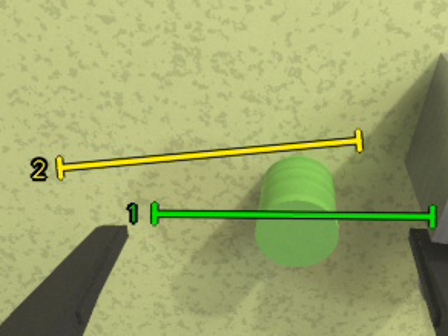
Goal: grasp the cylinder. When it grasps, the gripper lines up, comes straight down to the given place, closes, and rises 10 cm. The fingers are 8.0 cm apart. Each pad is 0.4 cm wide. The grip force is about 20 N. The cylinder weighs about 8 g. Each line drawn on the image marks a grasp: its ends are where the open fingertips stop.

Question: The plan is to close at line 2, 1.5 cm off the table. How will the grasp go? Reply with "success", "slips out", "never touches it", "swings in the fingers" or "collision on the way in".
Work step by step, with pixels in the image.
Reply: Open fingertips: (60, 167) and (358, 140)
Way in: clear.
Between the pads: nothing. They close 1.0 cm to the side of it.
Answer: never touches it
